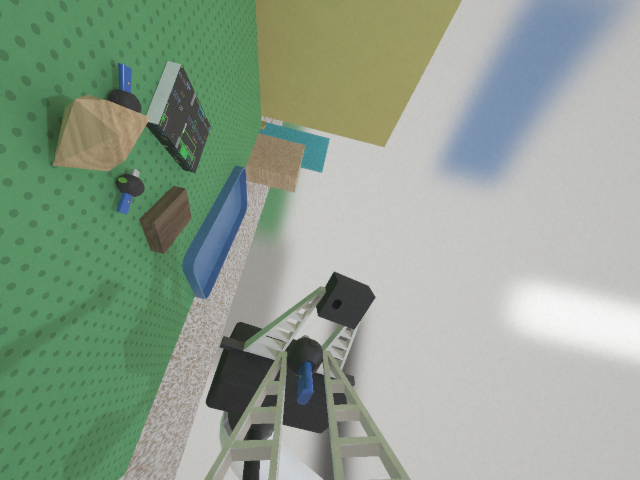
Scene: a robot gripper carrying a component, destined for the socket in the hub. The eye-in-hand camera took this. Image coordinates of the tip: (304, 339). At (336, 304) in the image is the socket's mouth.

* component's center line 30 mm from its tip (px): (304, 382)
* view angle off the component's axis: 38°
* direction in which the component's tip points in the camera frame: [-0.03, -0.31, 0.95]
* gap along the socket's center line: 28.7 mm
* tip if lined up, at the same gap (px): (346, 332)
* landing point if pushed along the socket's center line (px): (301, 310)
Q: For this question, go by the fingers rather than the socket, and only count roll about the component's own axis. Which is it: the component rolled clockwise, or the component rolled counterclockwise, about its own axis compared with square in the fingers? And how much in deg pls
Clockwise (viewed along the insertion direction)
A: Hard to tell from this view: somewhere between 35° clockwise and 7° clockwise. A closer look or another angle would help.
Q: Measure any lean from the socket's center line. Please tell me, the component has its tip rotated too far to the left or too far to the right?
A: Too far to the right.
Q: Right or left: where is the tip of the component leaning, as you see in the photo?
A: right
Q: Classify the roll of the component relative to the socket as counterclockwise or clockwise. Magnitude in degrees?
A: Hard to tell from this view: probably between 6° clockwise and 22° counterclockwise. A closer look or another angle would help.
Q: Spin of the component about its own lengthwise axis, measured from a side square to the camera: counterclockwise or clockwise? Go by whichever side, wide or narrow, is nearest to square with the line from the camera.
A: clockwise
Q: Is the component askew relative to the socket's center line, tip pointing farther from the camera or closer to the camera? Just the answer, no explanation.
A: farther
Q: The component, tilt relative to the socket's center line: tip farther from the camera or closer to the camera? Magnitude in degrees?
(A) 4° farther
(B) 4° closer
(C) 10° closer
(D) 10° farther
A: A
